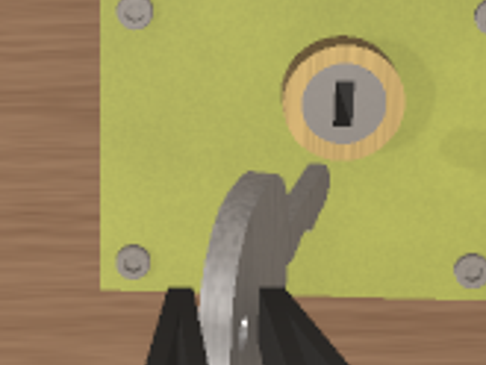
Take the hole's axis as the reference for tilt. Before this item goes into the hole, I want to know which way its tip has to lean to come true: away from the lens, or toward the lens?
Toward the lens
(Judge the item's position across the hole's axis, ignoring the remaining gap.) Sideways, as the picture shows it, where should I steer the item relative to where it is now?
Further right
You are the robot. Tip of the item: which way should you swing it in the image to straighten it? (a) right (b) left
b
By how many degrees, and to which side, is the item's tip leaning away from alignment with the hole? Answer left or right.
15 degrees, right
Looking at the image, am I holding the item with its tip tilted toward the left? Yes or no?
No
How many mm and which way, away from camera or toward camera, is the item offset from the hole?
4 mm away from the camera.
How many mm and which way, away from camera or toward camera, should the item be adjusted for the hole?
4 mm toward the camera.
